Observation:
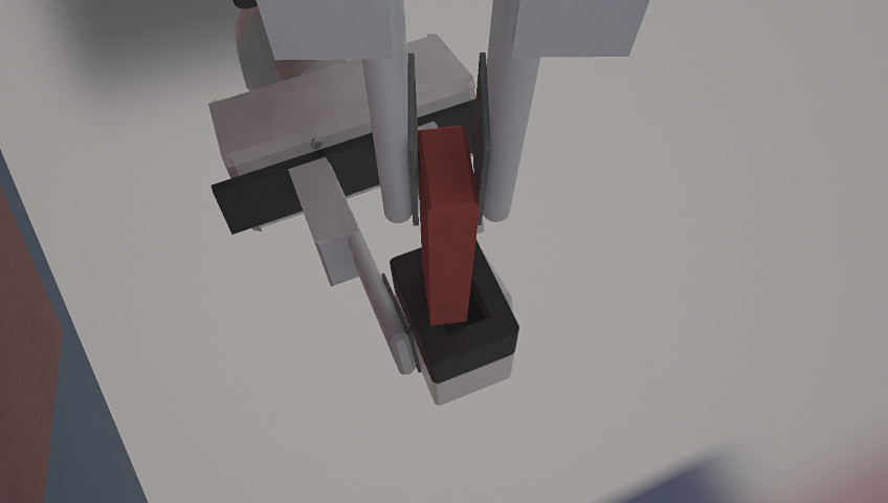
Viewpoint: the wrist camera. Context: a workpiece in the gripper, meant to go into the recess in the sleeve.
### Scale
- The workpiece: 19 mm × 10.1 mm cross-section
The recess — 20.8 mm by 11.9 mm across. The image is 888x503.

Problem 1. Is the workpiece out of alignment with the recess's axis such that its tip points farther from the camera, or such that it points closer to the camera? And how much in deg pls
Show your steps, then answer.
If it were straight, the workpiece would be seen about 26° from end-on
It's seen about 21° from end-on
Its tail end leans 26 - 21 = 5° closer to the camera, so its tip points farther from the camera
=> 5° farther

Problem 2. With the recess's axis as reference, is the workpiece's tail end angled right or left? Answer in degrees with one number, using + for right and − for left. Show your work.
Tip at [443, 292]
50 mm back along its center line: [445, 212]
If it were straight, that would be at [439, 194]
The difference has a component of 5.7 px right
At about 4.5 px/mm, that's 5.7 / 4.5 = 1.3 mm
Its tail end leans asin(1.3 / 50) = 1° that way, so its tip points left
=> +1

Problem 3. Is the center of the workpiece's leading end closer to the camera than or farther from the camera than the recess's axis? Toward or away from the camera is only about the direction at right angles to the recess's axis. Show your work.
Tip at [443, 292], recess at [452, 293]
Gap along the axis ≈ 2.4 mm
Pushed straight in, it lands at [444, 296]
Its miss has a component of 2.6 px closer to the camera
Scale that way ≈ 3.15 px/mm
Offset = 2.6 / 3.15 = 0.8 mm
=> closer

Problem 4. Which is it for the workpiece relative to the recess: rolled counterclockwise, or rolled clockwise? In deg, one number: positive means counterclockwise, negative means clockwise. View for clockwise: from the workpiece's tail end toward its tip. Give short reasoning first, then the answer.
Across its tip, its midline runs from [429, 294] to [458, 291]
Matched to the recess, that would run from [430, 297] to [457, 287]
So it's rolled about 14° clockwise
=> -14

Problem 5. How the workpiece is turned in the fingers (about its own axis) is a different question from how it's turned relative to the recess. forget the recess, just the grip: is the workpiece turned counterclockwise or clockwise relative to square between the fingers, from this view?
counterclockwise

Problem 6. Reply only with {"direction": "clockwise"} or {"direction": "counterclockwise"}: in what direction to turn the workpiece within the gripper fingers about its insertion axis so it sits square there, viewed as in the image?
{"direction": "clockwise"}
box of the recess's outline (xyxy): [420, 257, 486, 331]
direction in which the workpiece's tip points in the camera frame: [-0.01, 0.41, 0.91]
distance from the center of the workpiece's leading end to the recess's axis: 2.7 mm
